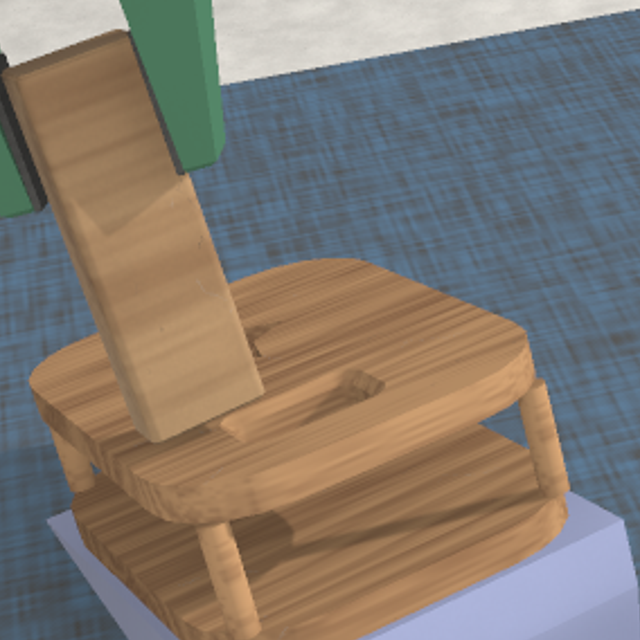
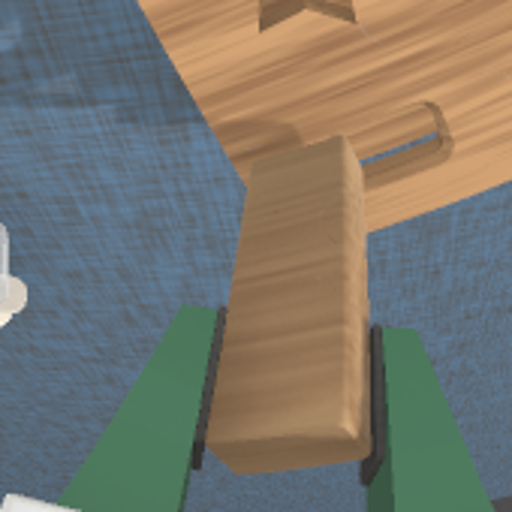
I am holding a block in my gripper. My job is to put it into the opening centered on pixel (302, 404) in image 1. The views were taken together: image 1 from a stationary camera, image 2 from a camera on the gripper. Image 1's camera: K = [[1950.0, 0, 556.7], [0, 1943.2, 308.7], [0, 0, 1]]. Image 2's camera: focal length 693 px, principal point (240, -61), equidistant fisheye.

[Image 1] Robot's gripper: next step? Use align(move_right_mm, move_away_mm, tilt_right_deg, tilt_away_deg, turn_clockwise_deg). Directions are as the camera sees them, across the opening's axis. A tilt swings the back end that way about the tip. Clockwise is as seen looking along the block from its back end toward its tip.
align(15.5, -0.5, 3, 1, -1)

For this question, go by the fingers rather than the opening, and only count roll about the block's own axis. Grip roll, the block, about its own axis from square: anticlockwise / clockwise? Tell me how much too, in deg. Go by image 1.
30° anticlockwise

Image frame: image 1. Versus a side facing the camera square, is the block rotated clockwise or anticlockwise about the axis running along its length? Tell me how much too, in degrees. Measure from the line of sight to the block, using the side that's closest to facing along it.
13° anticlockwise
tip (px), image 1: (201, 413)
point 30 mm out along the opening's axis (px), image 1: (252, 228)
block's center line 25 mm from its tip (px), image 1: (148, 268)
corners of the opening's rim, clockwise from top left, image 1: (227, 420), (345, 371), (379, 389), (256, 440)
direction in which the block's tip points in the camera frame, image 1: [0.25, 0.90, 0.36]
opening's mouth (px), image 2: (386, 150)
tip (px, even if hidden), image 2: (306, 167)
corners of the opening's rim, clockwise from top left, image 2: (323, 145), (428, 105), (447, 154), (346, 191)
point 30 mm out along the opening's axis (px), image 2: (407, 260)
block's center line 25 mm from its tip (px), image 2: (301, 263)
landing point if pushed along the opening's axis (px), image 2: (306, 157)
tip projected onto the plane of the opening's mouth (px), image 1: (206, 431)
